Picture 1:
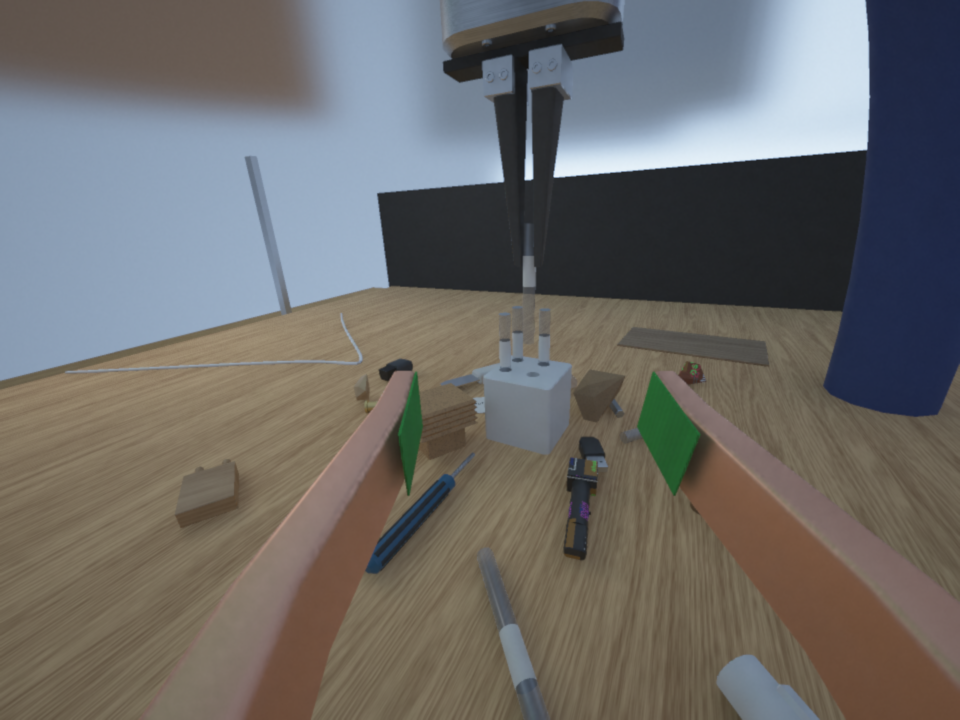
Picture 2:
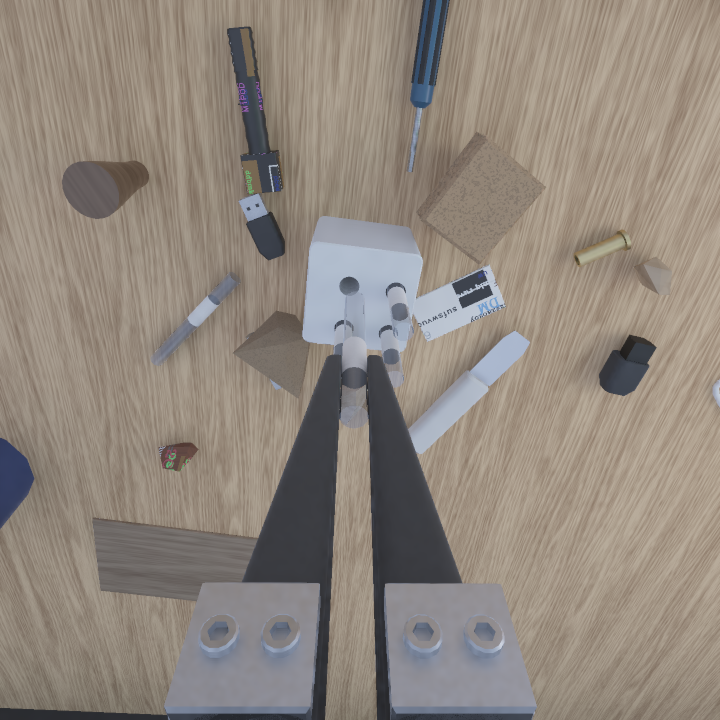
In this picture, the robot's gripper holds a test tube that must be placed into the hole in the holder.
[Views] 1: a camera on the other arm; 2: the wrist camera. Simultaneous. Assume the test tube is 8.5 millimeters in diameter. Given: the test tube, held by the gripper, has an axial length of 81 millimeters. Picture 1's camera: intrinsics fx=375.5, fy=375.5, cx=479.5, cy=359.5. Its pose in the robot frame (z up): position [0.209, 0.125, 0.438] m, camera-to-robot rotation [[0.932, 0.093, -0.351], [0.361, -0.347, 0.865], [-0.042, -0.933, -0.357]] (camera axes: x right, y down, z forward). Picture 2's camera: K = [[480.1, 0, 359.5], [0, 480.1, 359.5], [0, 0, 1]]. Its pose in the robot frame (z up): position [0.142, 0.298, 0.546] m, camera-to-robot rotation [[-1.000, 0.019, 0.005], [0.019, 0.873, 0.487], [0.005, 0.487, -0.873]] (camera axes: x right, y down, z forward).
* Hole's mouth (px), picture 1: [532, 374]
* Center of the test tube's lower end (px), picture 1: [528, 342]
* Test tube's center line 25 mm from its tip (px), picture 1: [528, 308]
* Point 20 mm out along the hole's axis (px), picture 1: [533, 349]
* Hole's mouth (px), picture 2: [349, 286]
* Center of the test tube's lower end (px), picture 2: [354, 299]
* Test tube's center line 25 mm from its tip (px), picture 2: [354, 326]
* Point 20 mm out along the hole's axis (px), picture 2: [348, 302]
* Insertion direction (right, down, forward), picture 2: [-0.01, -0.49, 0.87]
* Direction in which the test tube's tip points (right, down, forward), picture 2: [-0.01, -0.53, 0.85]
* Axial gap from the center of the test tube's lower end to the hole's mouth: 26 mm
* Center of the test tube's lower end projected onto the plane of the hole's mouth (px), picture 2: [355, 279]
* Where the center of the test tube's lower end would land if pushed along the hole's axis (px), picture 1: [527, 375]
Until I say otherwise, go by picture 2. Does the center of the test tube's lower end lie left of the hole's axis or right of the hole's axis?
Right
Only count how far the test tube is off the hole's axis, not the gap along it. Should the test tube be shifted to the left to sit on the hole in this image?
Yes
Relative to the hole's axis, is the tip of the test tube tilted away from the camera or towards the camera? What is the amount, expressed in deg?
2.8° towards
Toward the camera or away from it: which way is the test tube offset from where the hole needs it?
Toward
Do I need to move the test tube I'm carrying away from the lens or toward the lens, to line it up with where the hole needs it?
I need to move it away from the lens.
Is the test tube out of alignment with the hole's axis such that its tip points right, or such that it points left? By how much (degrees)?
0.1° left
